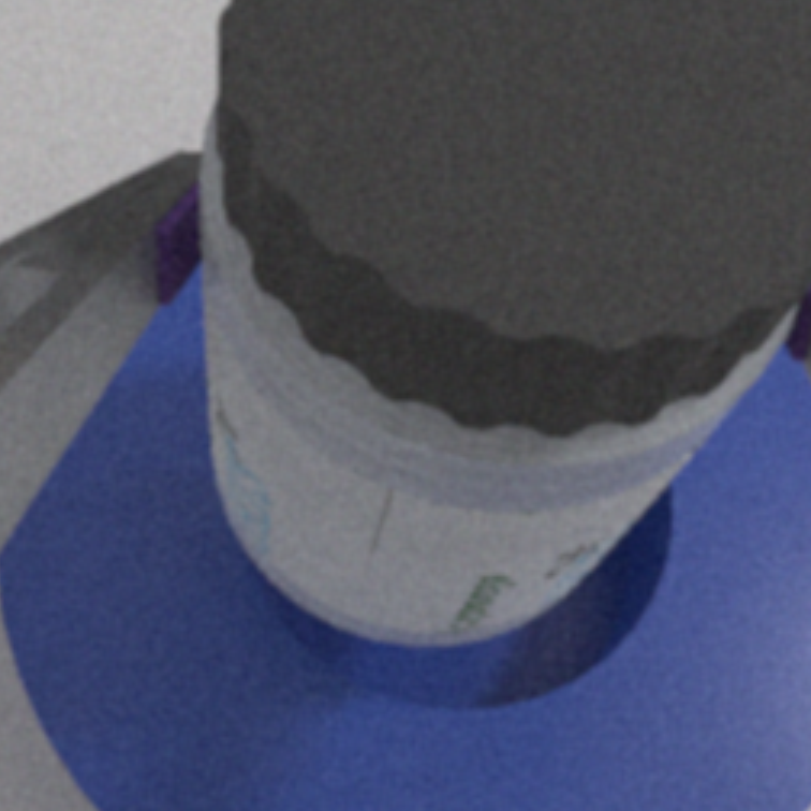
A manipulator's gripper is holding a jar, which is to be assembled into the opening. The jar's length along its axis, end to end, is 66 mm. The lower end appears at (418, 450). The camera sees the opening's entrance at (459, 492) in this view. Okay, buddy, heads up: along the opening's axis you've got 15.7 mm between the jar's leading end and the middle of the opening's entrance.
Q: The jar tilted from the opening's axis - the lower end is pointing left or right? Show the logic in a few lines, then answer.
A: Lower end at (418, 450)
50 mm back along its center line: (510, 190)
If it were straight, that would be at (482, 191)
The difference has a component of 26.7 px right
At about 13.99 px/mm, that's 26.7 / 13.99 = 1.9 mm
Its tail end leans asin(1.9 / 50) = 2° that way, so its lower end points left
Answer: Left
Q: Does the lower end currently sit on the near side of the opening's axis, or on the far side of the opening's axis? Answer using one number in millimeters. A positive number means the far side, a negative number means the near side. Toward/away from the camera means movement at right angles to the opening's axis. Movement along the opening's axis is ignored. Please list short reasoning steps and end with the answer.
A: Lower end at (418, 450), opening at (459, 492)
Gap along the axis ≈ 15.7 mm
Pushed straight in, it lands at (407, 498)
Its miss has a component of 20.7 px to the near side
Scale that way ≈ 7.79 px/mm
Offset = 20.7 / 7.79 = 2.7 mm
Answer: -2.7
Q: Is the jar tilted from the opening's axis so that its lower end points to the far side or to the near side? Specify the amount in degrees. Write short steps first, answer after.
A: Lower end at (418, 450)
50 mm back along its center line: (510, 190)
If it were straight, that would be at (482, 191)
The difference has a component of 9.2 px to the far side
At about 11.47 px/mm, that's 9.2 / 11.47 = 0.8 mm
Its tail end leans asin(0.8 / 50) = 1° that way, so its lower end points to the near side
Answer: 1 degree to the near side
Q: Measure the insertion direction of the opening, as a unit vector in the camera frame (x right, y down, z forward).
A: [-0.17, 0.55, 0.82]
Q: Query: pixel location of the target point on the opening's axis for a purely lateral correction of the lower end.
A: (476, 443)
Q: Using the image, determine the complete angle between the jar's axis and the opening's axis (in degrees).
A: 2
